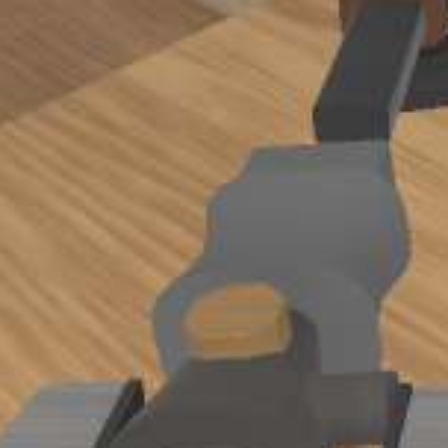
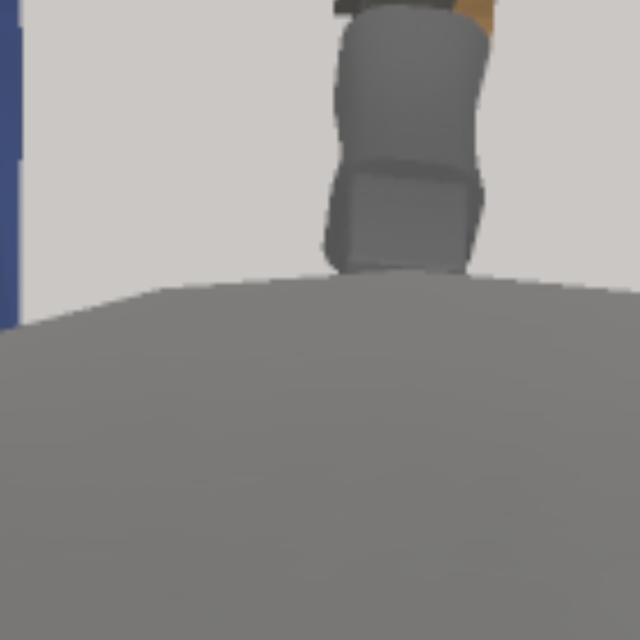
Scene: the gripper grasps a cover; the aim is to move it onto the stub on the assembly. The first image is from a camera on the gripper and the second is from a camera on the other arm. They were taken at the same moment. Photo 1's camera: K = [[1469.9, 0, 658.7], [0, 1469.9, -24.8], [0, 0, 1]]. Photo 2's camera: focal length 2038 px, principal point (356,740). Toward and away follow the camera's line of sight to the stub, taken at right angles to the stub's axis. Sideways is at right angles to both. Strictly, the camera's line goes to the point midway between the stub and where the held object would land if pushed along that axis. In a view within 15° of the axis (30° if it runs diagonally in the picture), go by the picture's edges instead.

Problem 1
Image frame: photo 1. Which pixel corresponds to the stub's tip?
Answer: (351,125)
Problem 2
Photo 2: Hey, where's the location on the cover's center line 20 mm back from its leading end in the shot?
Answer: (407,115)
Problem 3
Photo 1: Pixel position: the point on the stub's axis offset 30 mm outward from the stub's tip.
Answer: (283,305)
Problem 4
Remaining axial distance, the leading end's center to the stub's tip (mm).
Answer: 11.6 mm
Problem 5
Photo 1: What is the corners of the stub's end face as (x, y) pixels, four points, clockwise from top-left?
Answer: (311,105), (388,106), (390,145), (314,143)
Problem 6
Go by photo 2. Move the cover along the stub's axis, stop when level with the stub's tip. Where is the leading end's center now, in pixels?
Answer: (398,428)
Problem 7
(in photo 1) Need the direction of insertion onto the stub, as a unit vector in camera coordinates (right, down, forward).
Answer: [0.00, -0.41, 0.91]
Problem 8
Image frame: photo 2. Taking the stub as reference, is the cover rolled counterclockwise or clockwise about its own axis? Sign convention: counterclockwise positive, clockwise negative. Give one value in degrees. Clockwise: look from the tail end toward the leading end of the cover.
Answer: 5
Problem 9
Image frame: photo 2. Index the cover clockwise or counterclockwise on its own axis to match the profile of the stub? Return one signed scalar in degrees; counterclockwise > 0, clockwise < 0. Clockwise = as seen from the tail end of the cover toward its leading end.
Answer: -5
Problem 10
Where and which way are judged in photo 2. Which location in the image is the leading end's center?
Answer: (397,309)
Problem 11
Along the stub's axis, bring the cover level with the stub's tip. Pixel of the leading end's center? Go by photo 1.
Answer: (350,126)
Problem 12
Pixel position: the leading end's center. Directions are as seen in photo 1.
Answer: (327,187)
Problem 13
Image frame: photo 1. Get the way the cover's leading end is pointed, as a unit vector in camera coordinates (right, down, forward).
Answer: [-0.01, -0.37, 0.93]
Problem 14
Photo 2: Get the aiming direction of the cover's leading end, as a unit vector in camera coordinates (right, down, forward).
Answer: [-0.05, 0.93, -0.36]
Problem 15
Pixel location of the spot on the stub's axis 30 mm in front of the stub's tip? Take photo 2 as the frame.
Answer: (398,131)
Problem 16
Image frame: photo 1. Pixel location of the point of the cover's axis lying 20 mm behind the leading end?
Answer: (279,309)
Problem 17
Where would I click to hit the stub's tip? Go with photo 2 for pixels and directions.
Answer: (399,428)
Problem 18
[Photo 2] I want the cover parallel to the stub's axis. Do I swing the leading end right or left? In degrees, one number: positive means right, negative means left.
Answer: 3
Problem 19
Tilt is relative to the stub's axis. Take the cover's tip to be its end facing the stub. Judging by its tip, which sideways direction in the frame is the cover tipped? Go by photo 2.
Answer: Left
